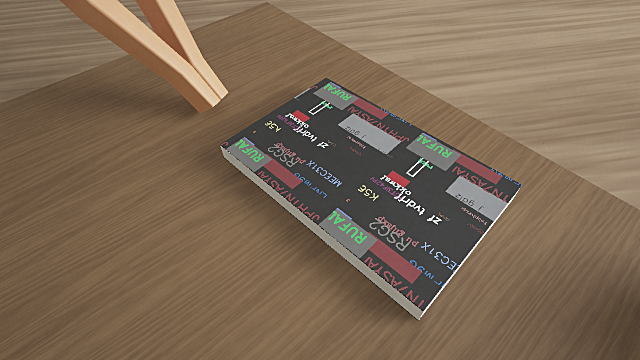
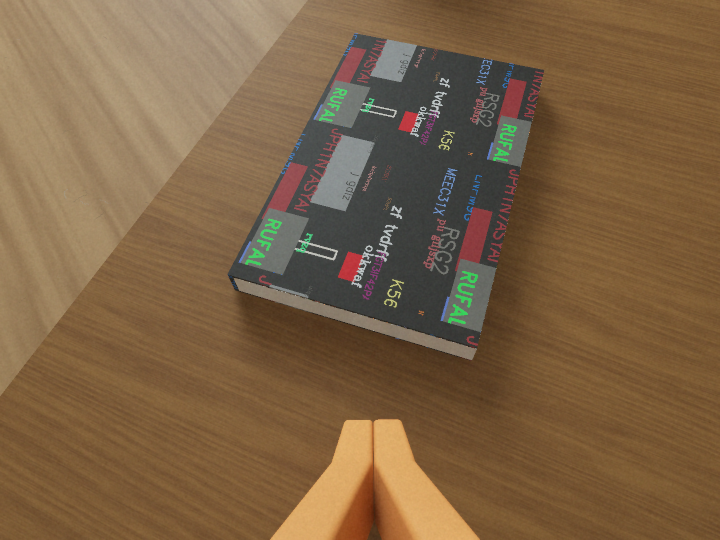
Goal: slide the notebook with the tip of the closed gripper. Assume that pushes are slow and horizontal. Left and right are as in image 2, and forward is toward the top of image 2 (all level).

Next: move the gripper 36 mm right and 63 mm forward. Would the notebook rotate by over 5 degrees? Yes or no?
Yes

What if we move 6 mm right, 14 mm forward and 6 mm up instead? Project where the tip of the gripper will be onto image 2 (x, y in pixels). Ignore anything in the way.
(392, 395)

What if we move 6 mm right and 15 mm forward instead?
(391, 398)

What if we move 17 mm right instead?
(428, 448)
